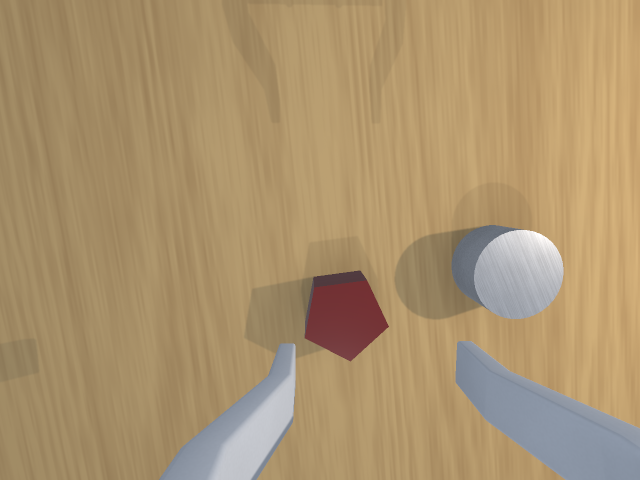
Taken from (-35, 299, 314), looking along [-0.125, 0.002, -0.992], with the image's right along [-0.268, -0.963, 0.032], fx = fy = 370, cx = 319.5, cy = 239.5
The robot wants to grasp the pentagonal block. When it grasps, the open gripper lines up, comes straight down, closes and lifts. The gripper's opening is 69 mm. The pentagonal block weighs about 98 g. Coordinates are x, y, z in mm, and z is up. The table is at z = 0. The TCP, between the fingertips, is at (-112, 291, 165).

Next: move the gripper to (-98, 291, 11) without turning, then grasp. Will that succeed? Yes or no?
No

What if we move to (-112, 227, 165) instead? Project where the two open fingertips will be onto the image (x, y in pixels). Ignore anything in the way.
(439, 324) and (598, 322)

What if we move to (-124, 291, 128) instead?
(304, 354) and (434, 353)

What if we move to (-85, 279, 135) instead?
(305, 282) and (442, 281)

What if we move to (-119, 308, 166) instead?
(261, 392) and (423, 389)
